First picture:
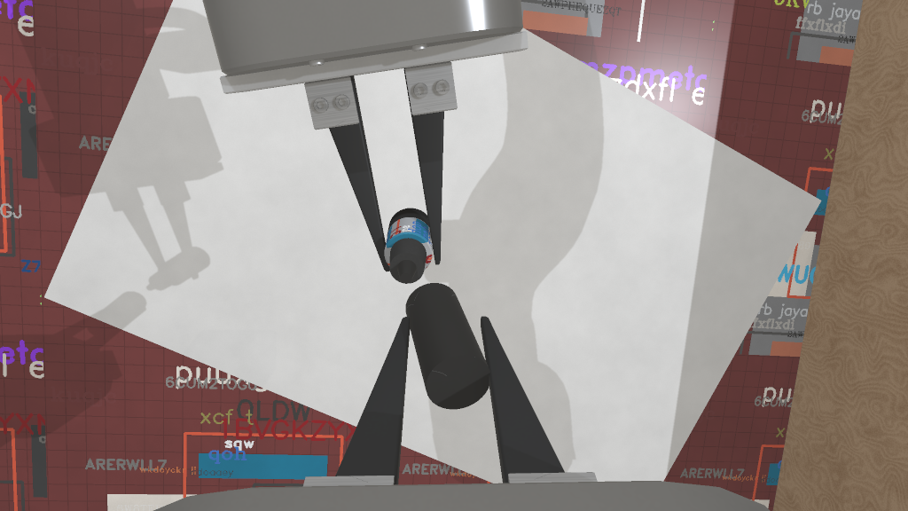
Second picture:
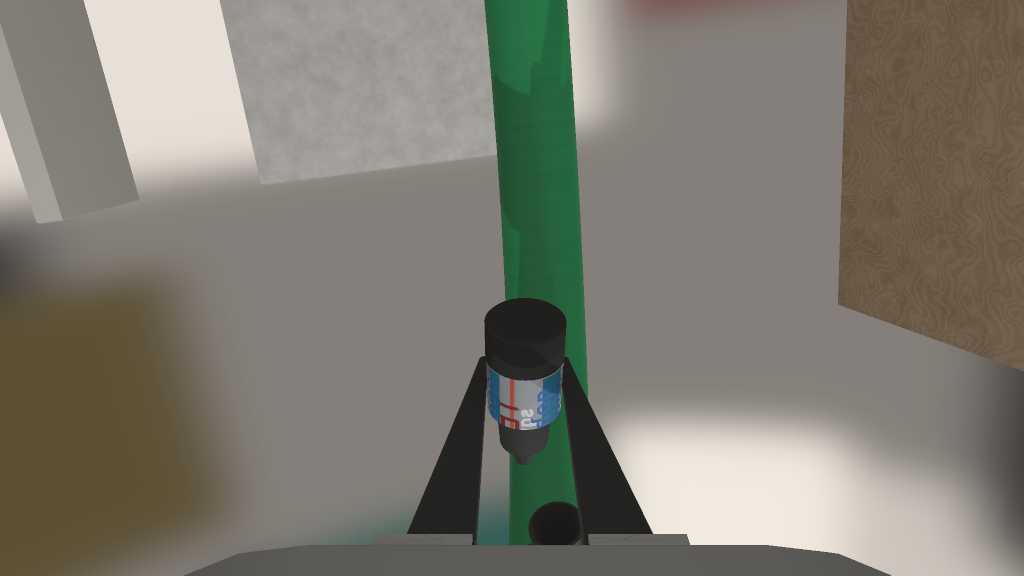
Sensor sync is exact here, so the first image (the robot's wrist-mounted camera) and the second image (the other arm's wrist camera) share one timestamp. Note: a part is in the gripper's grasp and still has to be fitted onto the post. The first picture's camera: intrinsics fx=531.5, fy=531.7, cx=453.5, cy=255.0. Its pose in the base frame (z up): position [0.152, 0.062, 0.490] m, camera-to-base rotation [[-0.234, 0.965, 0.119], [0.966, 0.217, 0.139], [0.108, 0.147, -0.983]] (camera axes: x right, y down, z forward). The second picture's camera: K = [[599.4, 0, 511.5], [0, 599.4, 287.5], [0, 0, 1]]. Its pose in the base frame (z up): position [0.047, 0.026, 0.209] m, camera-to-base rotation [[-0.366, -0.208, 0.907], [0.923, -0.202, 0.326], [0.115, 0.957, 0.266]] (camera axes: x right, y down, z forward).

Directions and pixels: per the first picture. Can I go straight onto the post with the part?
Not yet. Swing the part's tail end 10° left, pivoting on its leading end. Move the part 9 mm left and 4 mm away from the camera. Then slide it straight on.
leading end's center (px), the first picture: (431,306)
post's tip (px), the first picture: (405,278)
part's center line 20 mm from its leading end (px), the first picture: (444,341)
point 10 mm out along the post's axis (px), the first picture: (404,292)
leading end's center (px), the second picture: (556,524)
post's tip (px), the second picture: (523,458)
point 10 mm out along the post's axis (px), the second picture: (523,483)
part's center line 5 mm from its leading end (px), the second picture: (558,534)
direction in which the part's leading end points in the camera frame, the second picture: [-0.18, -0.83, -0.53]
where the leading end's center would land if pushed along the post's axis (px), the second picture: (559,465)
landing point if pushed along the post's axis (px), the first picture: (432,269)
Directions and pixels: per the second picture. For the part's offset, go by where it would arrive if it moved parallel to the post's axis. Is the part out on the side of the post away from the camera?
No
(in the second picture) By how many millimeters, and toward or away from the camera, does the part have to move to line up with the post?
1 mm away from the camera.
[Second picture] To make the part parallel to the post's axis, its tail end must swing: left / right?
left
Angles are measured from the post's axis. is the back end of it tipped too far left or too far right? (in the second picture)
right
